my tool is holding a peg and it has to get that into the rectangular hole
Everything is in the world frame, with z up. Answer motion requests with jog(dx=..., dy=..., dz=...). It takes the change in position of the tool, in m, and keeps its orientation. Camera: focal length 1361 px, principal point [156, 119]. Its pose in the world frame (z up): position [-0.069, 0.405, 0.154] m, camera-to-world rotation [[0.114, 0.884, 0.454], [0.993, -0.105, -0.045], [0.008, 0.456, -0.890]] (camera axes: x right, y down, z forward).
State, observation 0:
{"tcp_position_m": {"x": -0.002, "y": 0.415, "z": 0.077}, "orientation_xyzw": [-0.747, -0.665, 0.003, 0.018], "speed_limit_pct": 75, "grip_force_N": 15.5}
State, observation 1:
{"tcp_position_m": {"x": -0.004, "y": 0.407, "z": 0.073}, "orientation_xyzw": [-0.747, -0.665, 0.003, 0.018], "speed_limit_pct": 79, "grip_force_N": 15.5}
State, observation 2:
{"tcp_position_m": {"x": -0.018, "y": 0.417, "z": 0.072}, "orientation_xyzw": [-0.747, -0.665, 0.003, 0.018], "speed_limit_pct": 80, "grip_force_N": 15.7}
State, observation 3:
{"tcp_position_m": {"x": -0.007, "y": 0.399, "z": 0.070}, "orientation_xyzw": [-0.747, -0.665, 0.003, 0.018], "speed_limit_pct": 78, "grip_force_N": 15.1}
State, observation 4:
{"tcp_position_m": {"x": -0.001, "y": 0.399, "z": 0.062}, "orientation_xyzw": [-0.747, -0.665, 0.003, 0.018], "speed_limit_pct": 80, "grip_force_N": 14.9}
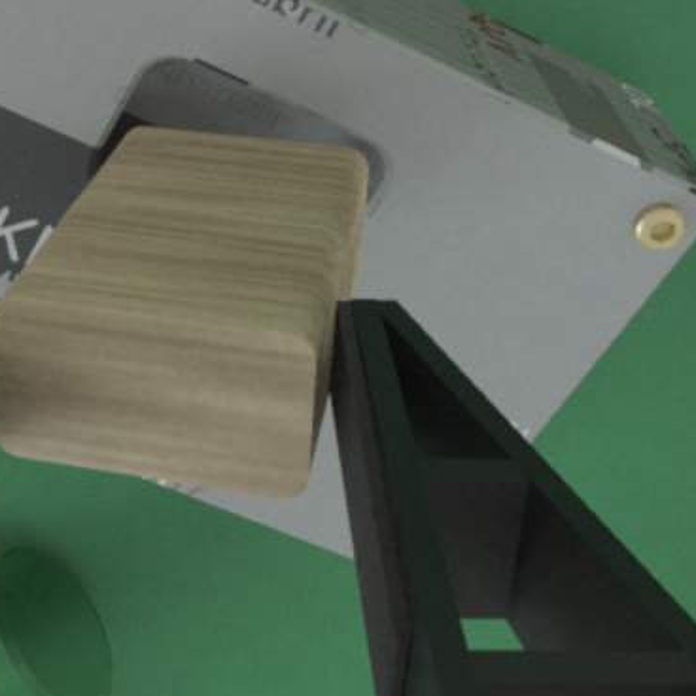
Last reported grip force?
14.9 N
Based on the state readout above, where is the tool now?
{"x": -0.001, "y": 0.399, "z": 0.062}
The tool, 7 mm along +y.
jog(dx=0.000, dy=0.007, dz=0.000)
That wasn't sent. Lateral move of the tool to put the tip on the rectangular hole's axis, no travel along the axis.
jog(dx=0.000, dy=0.000, dz=0.000)
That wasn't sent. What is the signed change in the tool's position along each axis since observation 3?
{"x": 0.006, "y": 0.000, "z": -0.008}
